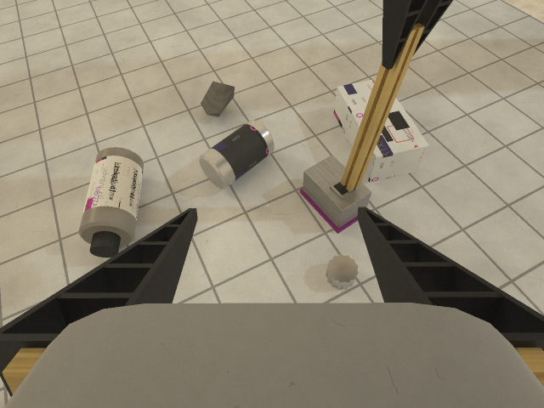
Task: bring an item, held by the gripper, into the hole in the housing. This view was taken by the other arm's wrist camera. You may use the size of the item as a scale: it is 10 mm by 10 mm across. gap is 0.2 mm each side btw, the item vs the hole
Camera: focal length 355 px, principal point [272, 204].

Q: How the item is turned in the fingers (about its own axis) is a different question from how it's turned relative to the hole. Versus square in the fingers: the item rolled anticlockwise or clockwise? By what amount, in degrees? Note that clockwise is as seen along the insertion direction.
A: 0 degrees

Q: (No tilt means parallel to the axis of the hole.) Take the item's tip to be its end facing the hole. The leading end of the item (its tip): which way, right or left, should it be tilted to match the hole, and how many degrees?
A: Right, 5°

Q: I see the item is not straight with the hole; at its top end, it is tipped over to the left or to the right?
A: It is tipped to the right.

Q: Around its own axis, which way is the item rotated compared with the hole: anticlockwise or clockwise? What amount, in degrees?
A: 0 degrees

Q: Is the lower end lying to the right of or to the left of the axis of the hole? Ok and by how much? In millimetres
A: Right, 5 mm

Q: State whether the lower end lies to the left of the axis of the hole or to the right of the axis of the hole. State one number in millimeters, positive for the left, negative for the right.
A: -5

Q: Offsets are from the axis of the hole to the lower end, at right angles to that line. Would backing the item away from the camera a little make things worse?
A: Yes

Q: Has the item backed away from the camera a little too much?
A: Yes

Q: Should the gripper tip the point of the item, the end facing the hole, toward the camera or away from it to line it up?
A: Away from it

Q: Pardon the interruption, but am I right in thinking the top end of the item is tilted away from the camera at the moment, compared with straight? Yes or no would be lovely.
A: Yes

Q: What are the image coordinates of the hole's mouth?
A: [342, 187]

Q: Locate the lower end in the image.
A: [349, 184]

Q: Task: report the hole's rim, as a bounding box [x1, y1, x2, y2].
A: [332, 179, 352, 195]

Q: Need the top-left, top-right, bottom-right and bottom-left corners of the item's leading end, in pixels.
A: [340, 182], [350, 177], [359, 186], [349, 191]

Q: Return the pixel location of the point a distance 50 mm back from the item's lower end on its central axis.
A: [369, 133]

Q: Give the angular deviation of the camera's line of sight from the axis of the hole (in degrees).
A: 37 degrees

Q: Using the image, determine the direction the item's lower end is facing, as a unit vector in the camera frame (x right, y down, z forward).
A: [-0.07, 0.61, 0.79]

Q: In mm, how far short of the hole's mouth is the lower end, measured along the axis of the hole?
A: 1 mm

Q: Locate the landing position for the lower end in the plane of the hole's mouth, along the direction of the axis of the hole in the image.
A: [349, 185]

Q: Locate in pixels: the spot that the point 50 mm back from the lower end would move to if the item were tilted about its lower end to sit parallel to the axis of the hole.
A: [361, 136]
